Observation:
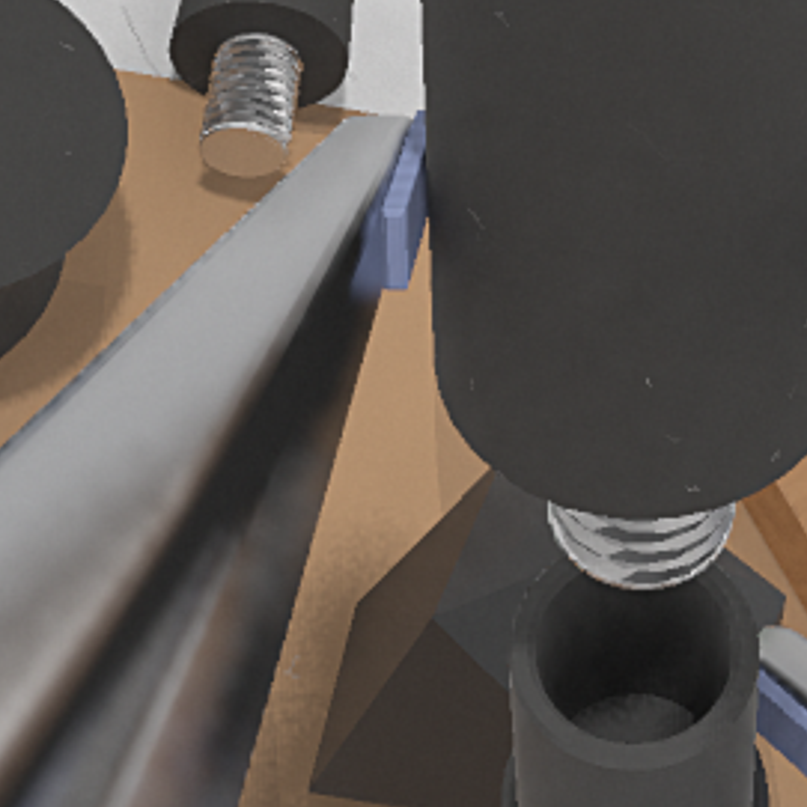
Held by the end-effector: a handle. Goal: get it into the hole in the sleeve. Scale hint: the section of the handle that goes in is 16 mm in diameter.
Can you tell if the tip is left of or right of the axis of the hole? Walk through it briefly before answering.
Tip at (642, 509), hole at (633, 642)
Gap along the axis ≈ 9.9 mm
Pushed straight in, it lands at (642, 584)
Its miss has a component of 9.1 px right
Scale that way ≈ 11.71 px/mm
Offset = 9.1 / 11.71 = 0.8 mm
Answer: right
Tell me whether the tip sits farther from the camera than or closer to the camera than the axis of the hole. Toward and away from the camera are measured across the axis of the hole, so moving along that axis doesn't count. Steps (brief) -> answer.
Tip at (642, 509), hole at (633, 642)
Gap along the axis ≈ 9.9 mm
Pushed straight in, it lands at (642, 584)
Its miss has a component of 57.8 px farther from the camera
Scale that way ≈ 10.76 px/mm
Offset = 57.8 / 10.76 = 5.4 mm
Answer: farther
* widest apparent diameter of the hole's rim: 198 px
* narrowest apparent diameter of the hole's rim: 184 px
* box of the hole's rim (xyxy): [534, 554, 732, 739]
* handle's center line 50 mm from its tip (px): (640, 42)
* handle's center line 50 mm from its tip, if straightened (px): (640, 42)
